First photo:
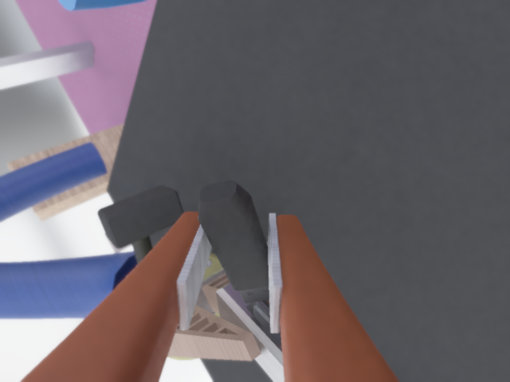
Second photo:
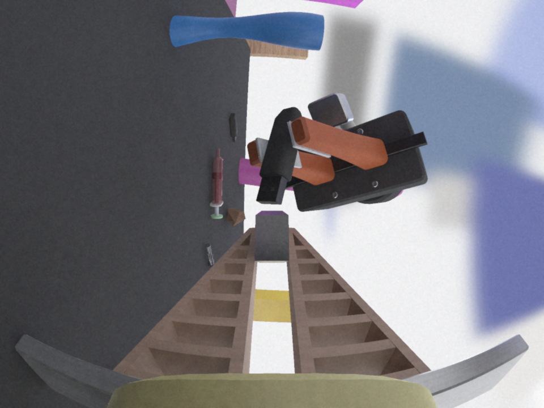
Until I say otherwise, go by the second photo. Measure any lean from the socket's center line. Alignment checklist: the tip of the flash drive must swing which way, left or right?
right
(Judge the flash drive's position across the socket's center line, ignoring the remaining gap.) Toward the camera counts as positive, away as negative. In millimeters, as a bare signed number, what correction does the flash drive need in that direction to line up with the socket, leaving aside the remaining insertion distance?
-1.1
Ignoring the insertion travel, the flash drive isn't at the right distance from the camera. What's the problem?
It's too close to the camera.
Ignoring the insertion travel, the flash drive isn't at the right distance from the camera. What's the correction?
Move it farther from the camera.
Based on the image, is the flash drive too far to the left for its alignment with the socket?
Yes
